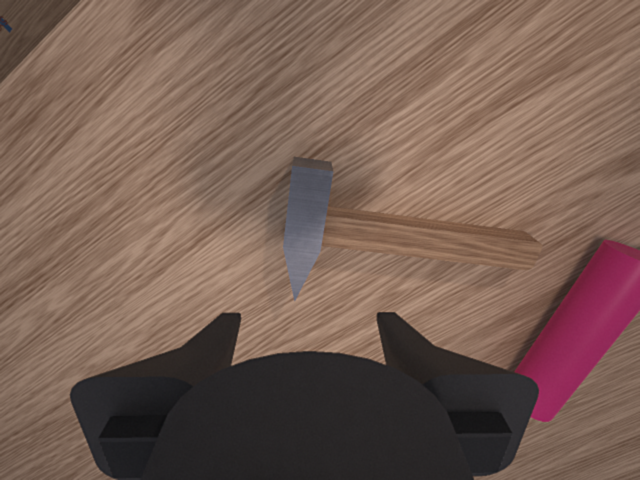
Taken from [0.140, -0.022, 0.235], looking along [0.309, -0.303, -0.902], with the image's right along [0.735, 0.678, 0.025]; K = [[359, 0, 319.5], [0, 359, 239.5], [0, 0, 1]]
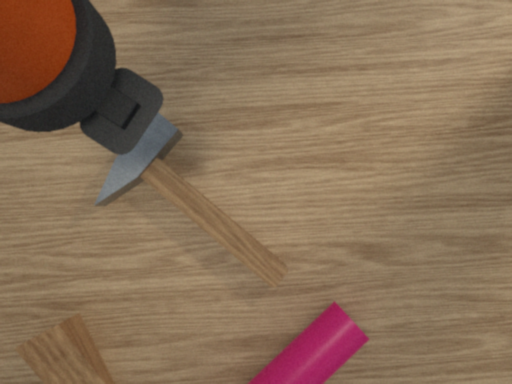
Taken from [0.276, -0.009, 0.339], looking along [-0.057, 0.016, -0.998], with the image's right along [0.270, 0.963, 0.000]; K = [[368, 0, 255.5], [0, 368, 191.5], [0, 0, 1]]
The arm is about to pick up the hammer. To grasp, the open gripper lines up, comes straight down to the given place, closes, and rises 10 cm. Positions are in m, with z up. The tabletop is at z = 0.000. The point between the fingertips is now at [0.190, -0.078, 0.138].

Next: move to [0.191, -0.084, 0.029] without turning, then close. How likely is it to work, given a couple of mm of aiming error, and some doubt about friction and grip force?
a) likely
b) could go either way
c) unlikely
c
